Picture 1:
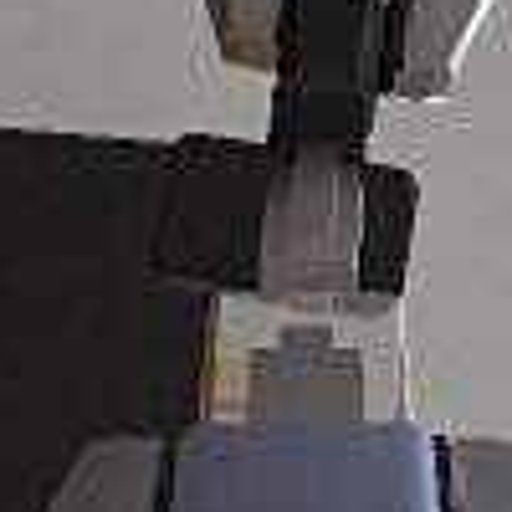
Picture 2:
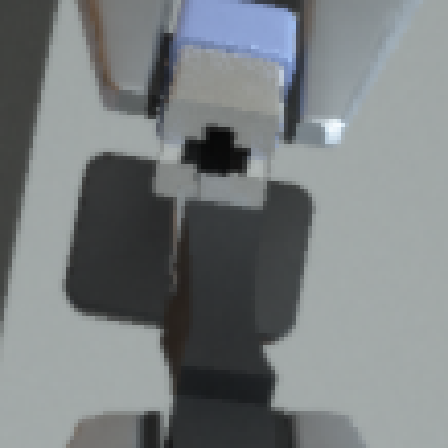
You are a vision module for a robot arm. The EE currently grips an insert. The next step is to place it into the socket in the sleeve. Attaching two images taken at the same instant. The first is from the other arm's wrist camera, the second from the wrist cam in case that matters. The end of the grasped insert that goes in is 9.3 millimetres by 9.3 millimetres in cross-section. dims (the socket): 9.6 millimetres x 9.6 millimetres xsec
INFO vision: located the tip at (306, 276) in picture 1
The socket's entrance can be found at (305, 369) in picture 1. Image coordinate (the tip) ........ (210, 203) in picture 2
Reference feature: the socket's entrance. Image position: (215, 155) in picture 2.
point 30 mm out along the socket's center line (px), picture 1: (305, 188)
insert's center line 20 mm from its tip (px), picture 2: (211, 290)
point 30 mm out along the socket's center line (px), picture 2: (199, 269)
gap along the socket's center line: 18.1 mm
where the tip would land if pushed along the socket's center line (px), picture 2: (219, 140)
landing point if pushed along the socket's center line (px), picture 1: (306, 393)

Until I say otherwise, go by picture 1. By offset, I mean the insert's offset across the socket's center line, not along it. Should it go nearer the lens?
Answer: Yes

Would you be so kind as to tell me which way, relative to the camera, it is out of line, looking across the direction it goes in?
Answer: Away from the camera

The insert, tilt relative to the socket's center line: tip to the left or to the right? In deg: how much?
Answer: left, 4 degrees

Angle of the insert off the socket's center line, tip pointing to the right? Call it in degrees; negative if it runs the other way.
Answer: -4

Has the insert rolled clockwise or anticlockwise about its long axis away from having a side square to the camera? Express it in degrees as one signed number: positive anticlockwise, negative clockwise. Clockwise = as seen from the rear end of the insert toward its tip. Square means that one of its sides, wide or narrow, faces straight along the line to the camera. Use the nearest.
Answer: -6

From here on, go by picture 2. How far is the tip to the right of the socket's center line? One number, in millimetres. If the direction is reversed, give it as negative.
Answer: 0.2
